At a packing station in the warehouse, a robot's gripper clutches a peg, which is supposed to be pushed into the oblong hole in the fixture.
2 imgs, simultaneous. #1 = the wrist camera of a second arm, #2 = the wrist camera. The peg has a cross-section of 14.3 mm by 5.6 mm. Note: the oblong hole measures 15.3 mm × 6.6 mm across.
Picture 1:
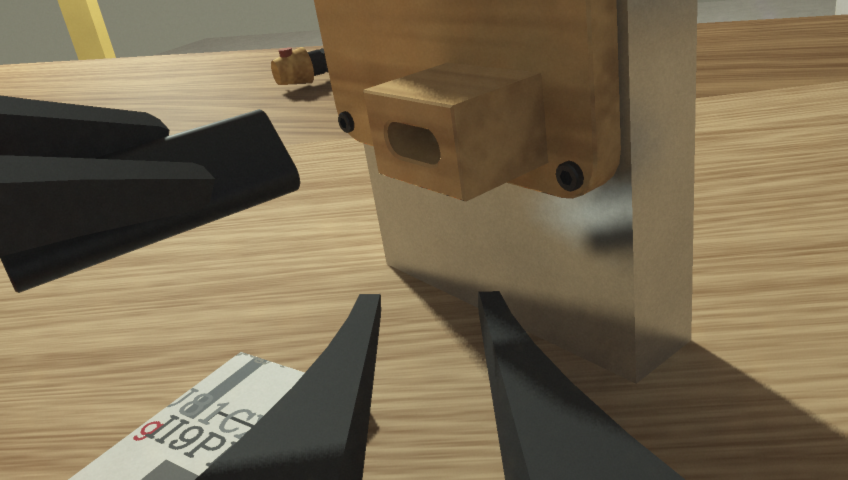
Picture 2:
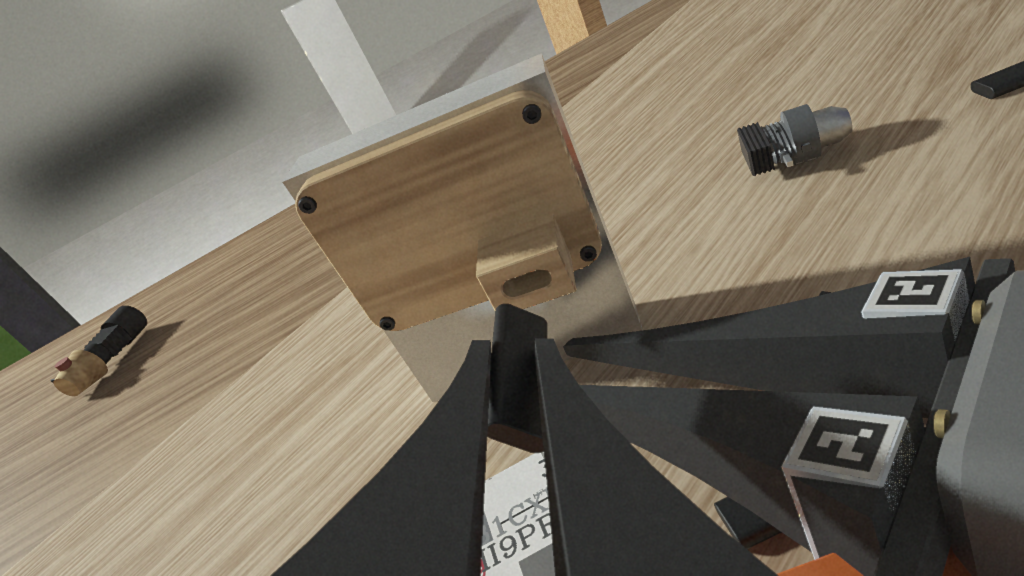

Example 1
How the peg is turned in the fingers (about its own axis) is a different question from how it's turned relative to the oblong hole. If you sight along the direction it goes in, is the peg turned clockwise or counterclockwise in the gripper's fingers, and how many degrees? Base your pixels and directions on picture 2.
Clockwise, 27 degrees
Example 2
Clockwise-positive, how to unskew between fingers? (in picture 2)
-27°
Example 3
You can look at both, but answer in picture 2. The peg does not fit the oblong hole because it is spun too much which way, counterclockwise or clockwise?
clockwise
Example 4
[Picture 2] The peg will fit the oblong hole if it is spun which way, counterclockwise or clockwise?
counterclockwise
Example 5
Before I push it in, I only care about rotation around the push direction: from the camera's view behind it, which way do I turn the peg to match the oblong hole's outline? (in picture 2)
Counterclockwise
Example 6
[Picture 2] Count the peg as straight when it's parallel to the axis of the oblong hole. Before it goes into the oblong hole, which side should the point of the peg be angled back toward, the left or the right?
It should be angled back toward the left.
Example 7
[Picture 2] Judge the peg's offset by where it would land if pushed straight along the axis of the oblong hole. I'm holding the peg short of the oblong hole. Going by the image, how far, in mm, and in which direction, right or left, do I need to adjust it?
1.9 mm, right
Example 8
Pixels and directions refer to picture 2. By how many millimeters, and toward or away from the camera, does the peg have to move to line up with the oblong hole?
7.0 mm away from the camera.
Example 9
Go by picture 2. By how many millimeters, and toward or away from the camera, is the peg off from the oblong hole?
7.0 mm toward the camera.
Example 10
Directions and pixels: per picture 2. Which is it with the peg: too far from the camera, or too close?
Too close to the camera, 7.0 mm.
